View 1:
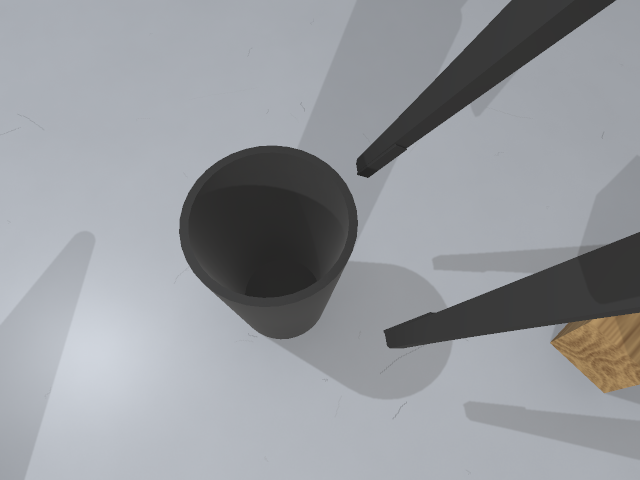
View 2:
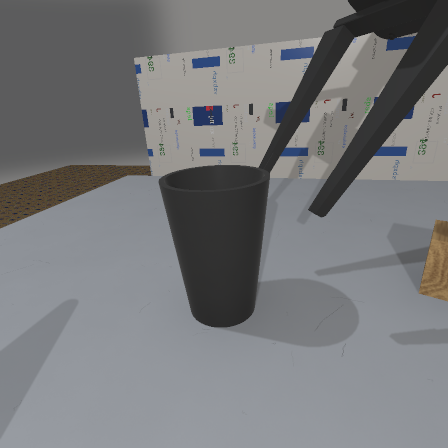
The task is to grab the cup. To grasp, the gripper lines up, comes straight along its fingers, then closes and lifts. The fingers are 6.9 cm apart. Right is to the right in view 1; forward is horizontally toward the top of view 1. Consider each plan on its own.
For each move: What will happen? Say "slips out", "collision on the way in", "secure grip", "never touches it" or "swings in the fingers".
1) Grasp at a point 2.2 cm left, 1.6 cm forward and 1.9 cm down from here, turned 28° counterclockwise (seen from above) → slips out
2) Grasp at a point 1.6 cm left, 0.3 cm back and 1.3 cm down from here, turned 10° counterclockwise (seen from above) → collision on the way in
